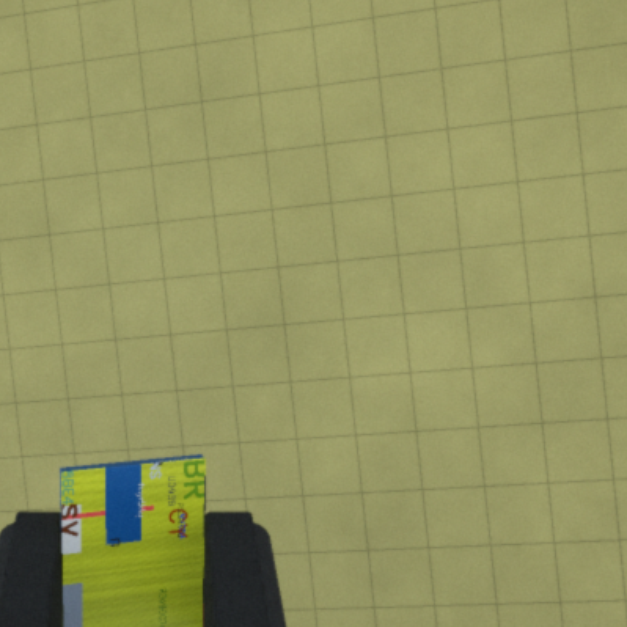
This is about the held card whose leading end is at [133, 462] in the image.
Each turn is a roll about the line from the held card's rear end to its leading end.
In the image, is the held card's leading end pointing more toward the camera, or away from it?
toward

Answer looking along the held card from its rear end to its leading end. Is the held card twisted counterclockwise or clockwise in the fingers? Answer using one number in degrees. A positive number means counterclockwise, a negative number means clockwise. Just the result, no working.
-14

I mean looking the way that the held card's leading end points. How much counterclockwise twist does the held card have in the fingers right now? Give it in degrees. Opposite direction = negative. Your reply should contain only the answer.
-14

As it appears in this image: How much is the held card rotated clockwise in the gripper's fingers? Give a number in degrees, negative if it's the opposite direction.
-14

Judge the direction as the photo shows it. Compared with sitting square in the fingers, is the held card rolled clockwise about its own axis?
no
